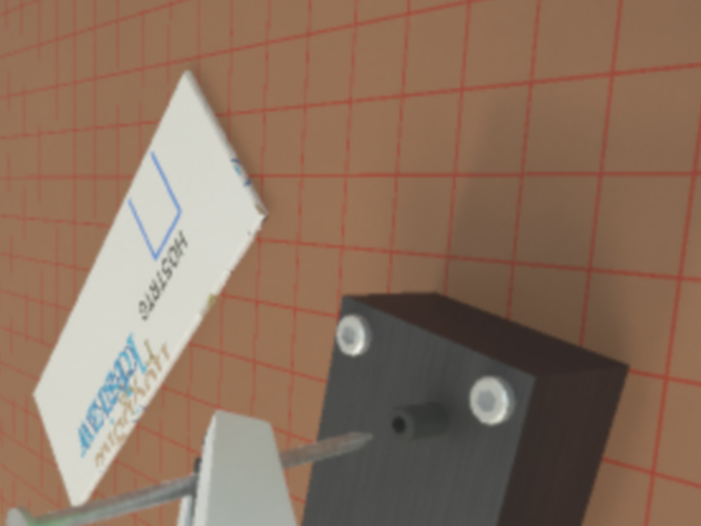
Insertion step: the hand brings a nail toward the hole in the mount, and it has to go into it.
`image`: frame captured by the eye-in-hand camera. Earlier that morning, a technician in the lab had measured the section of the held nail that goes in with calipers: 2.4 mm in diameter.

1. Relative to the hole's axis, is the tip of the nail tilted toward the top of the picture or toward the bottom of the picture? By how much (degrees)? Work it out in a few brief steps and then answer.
Tip at (372, 435)
50 mm back along its center line: (67, 518)
If it were straight, that would be at (49, 487)
The difference has a component of 33.9 px toward the bottom of the picture
At about 8.94 px/mm, that's 33.9 / 8.94 = 3.8 mm
Its rear end leans asin(3.8 / 50) = 4° that way, so its tip points toward the top of the picture
Answer: Up, 4 degrees
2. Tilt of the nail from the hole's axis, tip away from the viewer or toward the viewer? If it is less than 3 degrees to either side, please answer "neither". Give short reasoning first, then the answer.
If it were straight, the nail would be seen about 48° from end-on
It's seen about 44° from end-on
Its rear end leans 48 - 44 = 4° toward the viewer, so its tip points away from the viewer
Answer: Away
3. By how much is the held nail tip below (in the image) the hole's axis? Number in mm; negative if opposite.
1.0
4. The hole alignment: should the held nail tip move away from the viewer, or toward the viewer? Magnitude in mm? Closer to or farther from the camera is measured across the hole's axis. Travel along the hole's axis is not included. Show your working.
Tip at (372, 435), hole at (399, 425)
Gap along the axis ≈ 8.2 mm
Pushed straight in, it lands at (413, 429)
Its miss has a component of 13.4 px toward the viewer
Scale that way ≈ 4.72 px/mm
Offset = 13.4 / 4.72 = 2.8 mm
Answer: Away, 2.8 mm
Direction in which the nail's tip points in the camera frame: [0.78, -0.15, 0.61]
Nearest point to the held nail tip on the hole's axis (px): (358, 431)
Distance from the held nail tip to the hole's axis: 3.0 mm
